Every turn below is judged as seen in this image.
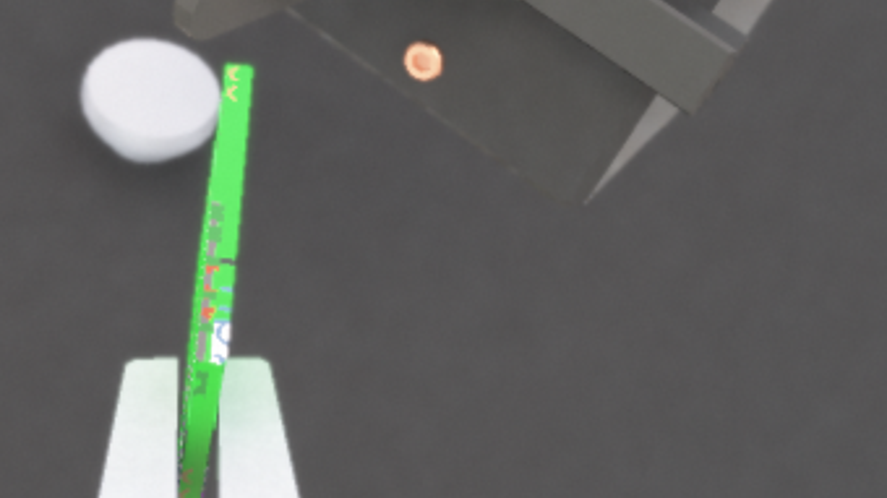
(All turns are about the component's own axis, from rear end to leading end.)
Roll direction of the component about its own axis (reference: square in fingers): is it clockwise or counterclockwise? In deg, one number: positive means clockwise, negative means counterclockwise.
6
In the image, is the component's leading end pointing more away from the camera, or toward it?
Away
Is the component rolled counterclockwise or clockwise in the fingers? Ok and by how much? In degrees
Clockwise, 6 degrees
